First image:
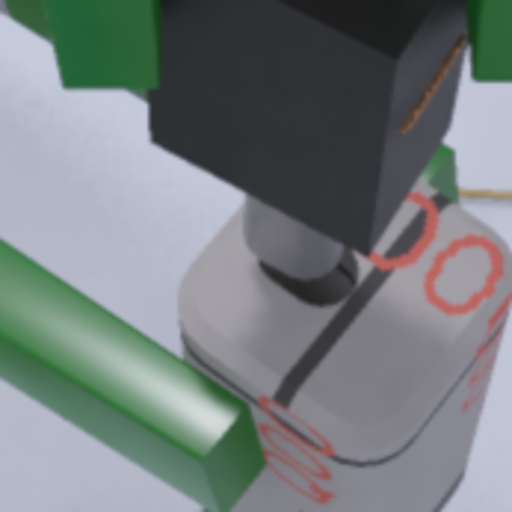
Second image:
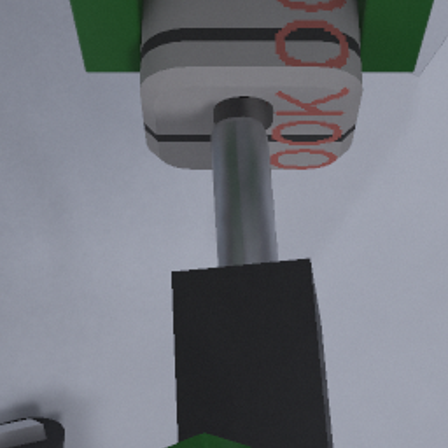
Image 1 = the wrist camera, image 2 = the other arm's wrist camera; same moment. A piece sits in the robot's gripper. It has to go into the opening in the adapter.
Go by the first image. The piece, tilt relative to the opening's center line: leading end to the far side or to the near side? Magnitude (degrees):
Near side, 3.1 deg
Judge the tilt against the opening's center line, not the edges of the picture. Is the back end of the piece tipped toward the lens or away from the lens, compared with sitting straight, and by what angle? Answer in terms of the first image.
Away from the lens, 3.1°
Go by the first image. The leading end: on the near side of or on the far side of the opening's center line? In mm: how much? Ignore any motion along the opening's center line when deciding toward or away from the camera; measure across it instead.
Far side, 0.4 mm
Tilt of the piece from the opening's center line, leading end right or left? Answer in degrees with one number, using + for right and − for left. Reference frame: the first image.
-1.3
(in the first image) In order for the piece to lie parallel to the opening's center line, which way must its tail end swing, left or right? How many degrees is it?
Left, 1.3 deg
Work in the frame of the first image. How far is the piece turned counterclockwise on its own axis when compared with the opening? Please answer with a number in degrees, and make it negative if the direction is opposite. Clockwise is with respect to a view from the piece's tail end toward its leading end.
7.0
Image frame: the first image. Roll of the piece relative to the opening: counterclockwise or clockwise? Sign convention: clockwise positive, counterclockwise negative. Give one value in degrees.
-7.0
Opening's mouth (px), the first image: (308,262)
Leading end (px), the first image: (292,244)
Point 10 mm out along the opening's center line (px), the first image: (310,216)
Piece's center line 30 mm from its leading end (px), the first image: (305,66)
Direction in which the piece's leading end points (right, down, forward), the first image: [0.00, 0.48, 0.88]
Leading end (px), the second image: (239,133)
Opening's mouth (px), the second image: (243,116)
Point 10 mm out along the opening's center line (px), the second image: (244,196)
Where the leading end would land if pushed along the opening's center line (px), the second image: (239,110)
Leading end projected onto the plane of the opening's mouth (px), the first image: (291,257)
